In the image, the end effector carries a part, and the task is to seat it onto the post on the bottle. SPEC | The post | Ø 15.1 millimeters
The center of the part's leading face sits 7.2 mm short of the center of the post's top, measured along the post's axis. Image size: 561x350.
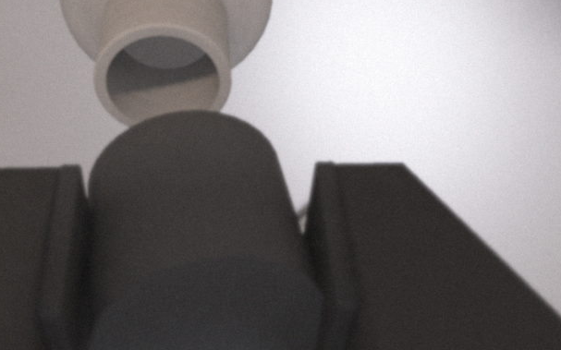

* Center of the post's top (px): [163, 83]
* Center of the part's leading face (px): [185, 184]
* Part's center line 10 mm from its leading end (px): [197, 255]
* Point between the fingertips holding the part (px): [199, 214]
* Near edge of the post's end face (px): [164, 24]
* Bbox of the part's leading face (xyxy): [87, 108, 279, 250]
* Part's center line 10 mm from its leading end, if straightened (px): [185, 256]
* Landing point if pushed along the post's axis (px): [186, 141]
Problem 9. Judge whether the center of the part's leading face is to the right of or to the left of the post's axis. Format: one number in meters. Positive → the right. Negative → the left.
0.0028
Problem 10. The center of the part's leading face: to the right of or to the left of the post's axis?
Right
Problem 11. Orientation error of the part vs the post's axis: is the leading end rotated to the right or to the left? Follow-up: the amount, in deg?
Left, 7 degrees
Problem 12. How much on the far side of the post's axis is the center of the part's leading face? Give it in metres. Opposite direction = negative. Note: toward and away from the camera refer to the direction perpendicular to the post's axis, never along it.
0.0081
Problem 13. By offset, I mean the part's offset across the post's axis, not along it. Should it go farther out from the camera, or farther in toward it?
Farther in toward the camera, 8.1 mm.
